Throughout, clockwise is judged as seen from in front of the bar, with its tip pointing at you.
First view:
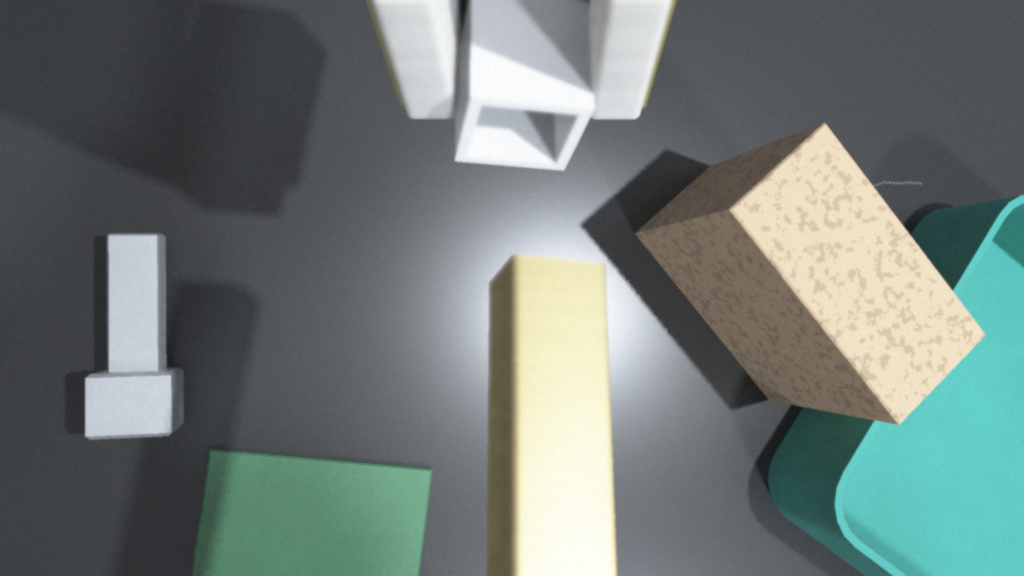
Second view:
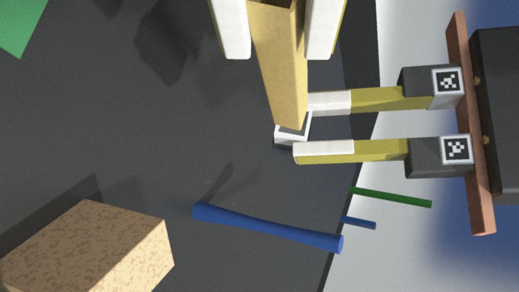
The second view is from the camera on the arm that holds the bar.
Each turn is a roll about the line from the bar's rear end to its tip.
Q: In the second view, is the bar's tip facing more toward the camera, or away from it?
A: Away

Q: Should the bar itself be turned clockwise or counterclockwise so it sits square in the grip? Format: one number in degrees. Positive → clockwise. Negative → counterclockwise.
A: 15

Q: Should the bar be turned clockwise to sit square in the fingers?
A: Yes
